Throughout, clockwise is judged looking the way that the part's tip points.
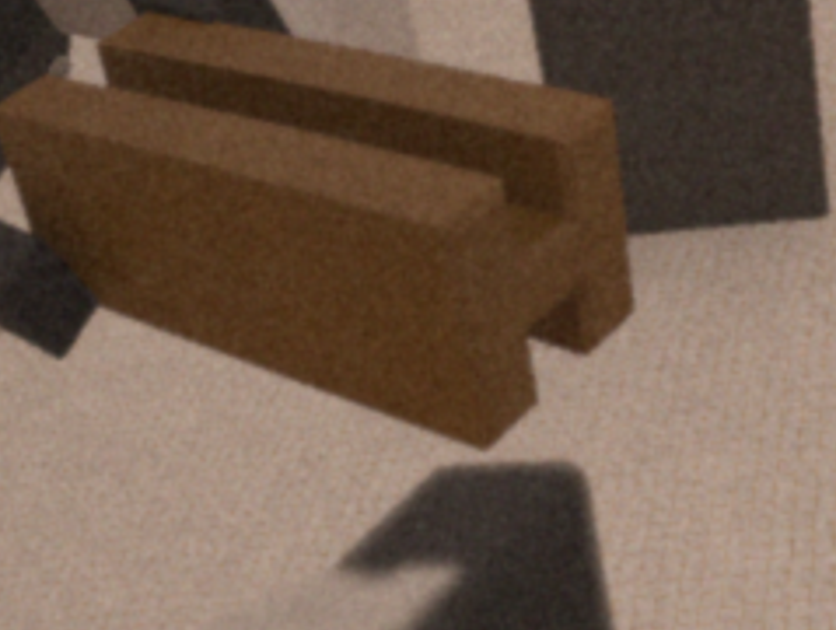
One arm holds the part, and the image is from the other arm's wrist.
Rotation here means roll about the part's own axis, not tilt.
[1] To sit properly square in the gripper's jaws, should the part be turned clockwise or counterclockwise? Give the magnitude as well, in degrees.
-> 23.4° clockwise
